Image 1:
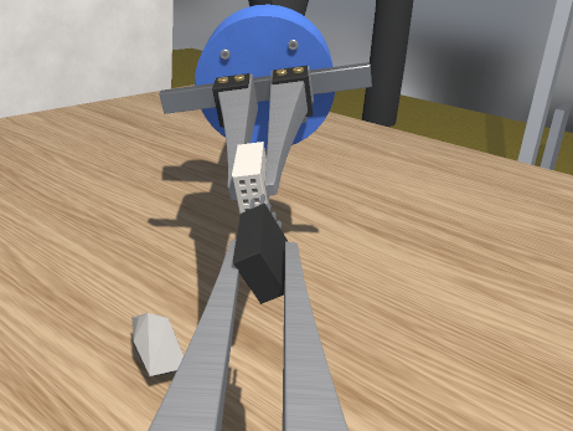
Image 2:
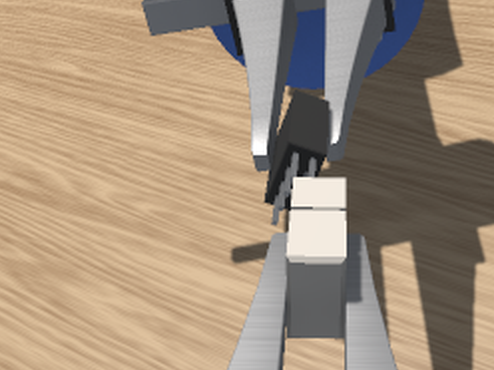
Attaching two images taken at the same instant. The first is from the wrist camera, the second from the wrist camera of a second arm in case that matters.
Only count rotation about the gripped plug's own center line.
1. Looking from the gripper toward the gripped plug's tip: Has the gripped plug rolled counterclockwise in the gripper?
Yes
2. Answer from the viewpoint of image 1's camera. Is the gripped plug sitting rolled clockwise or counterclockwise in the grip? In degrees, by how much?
Counterclockwise, 30°
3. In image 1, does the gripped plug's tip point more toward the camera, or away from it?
Away
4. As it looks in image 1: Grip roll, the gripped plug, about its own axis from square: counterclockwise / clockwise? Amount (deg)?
Counterclockwise, 30°
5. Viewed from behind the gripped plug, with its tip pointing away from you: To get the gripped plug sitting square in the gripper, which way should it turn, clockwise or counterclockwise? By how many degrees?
Clockwise, 30°
